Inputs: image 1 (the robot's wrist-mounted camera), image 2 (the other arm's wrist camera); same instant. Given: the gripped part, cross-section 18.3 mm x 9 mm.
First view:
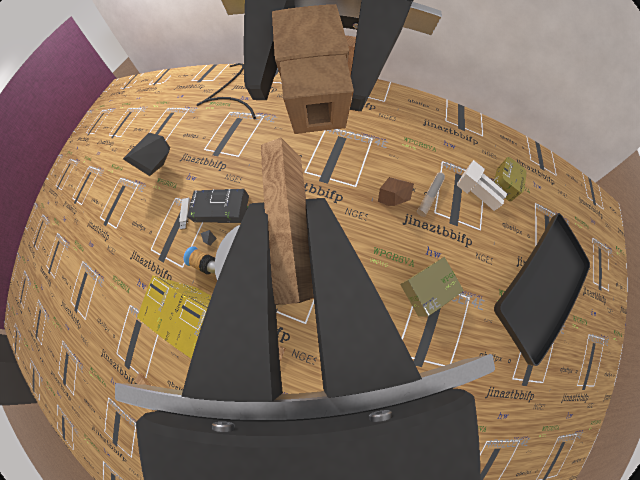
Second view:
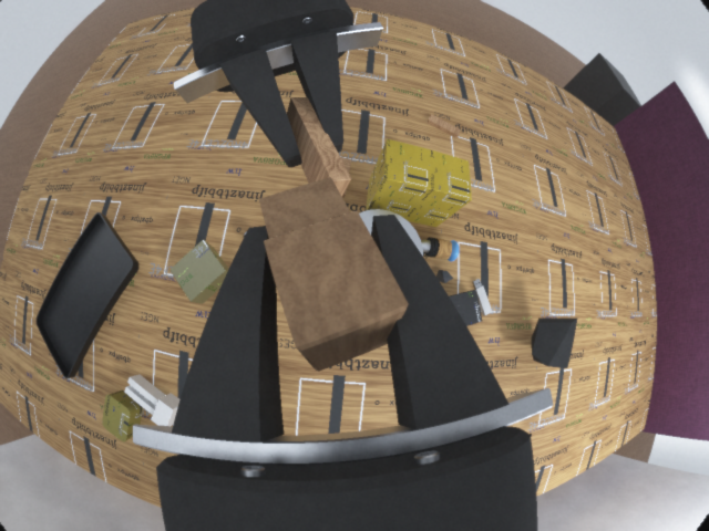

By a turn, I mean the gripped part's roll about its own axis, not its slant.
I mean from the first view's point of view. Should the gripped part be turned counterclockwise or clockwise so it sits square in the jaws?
clockwise
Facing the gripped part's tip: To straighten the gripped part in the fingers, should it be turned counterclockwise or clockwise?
counterclockwise
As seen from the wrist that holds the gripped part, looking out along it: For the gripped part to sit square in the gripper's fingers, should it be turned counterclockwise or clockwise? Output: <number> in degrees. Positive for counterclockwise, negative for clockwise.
-23
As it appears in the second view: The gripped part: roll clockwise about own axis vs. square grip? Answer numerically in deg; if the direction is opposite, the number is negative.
23
